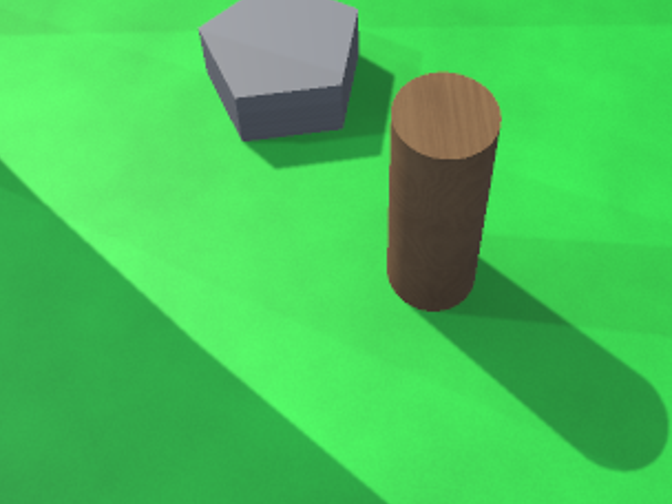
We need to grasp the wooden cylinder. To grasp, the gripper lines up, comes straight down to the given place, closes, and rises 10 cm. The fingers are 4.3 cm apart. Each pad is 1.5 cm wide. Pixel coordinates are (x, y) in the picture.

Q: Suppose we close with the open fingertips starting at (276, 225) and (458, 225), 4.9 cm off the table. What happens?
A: A finger hits the wooden cylinder on the way in.
